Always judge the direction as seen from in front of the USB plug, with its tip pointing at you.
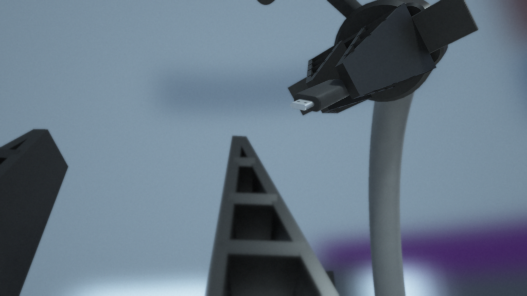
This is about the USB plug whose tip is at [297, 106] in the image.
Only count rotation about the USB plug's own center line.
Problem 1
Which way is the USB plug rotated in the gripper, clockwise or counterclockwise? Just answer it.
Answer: Clockwise

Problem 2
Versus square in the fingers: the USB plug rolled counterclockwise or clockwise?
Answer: Clockwise
